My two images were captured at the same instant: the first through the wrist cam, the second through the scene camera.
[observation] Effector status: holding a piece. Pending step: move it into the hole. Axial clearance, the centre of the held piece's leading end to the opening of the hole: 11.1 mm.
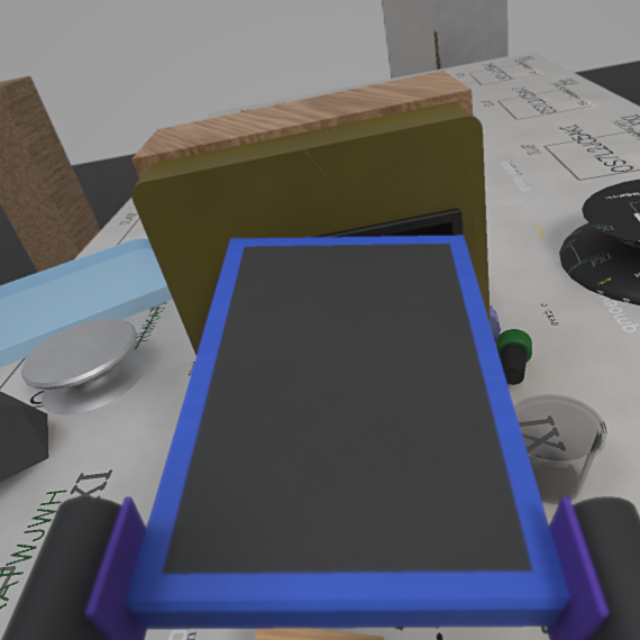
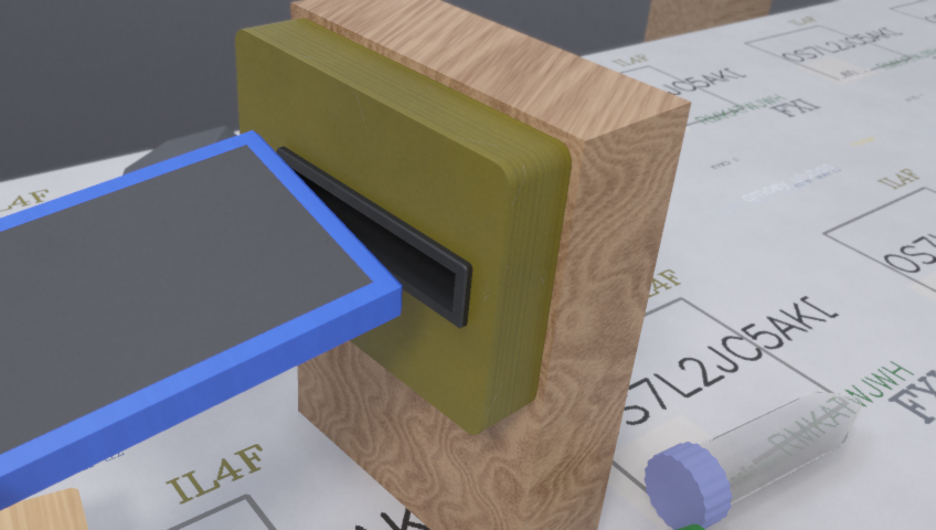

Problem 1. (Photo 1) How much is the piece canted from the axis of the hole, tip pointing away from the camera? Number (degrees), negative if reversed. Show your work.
If it were straight, the piece would be seen about 25° from end-on
It's seen about 33° from end-on
Its rear end leans 33 - 25 = 8° further from the camera, so its tip points nearer to the camera
Answer: -8
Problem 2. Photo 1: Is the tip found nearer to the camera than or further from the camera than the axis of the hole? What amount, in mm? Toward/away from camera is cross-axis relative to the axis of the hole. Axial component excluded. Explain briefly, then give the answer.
Photo 1: tip at (347, 248), hole at (347, 258)
Photo 2: tip at (325, 215), hole at (361, 232)
Let g be the gap along the axis, d the offset away from photo 1's camera, and s the offset to the right in photo 1
s ≈ 0.5 mm
In photo 1 it looks -2.9 mm out along the axis: 0.44 g + 0.9 d = -2.9
In photo 2 it looks 6.3 mm out along the axis: 0.84 g + 0.33 d - 0.43 s = 6.3
Solving: g = 11.2 mm, d = -8.7 mm
Answer: 8.7 mm nearer
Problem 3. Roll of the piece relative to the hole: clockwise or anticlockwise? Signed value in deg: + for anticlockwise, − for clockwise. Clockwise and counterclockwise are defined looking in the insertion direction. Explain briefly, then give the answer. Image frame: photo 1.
Across its tip, its midline runs from (237, 249) to (457, 246)
Matched to the hole, that would run from (241, 263) to (457, 232)
So it's rolled about 9° clockwise
Answer: -9
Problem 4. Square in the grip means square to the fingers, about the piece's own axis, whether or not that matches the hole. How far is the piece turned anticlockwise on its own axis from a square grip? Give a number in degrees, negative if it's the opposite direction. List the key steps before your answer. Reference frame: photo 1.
Across its tip, its midline runs from (237, 249) to (457, 246)
Square in the fingers, that would run from (237, 248) to (456, 248)
So it's rolled about 1° anticlockwise
Answer: 1
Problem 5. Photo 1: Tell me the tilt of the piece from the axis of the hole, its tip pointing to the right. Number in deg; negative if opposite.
6
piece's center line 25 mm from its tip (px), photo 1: (347, 303)
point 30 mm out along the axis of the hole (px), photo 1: (356, 308)
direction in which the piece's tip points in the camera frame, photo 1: [0.00, -0.67, 0.75]
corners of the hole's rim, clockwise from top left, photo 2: (282, 162), (455, 273), (452, 313), (283, 197)
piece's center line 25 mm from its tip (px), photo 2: (226, 255)
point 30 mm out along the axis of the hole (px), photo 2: (255, 271)
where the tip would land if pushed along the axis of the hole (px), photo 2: (363, 201)
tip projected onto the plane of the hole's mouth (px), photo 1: (344, 232)
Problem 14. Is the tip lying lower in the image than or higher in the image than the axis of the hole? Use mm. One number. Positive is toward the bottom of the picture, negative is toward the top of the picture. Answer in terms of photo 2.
-6.7
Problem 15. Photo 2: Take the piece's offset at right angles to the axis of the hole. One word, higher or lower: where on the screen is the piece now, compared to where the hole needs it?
higher
